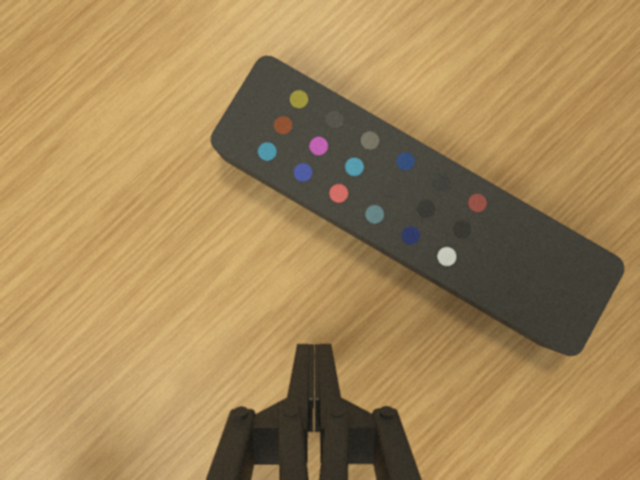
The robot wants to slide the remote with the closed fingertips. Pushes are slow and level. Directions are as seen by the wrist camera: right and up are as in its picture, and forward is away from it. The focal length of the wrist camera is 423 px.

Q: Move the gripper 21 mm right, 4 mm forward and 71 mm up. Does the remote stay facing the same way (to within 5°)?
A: No

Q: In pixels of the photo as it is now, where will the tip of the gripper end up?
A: (364, 183)

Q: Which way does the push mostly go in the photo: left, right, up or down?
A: up

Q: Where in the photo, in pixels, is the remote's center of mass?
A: (411, 206)

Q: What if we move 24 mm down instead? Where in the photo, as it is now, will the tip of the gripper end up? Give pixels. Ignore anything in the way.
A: (314, 418)

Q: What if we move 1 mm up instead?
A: (314, 356)
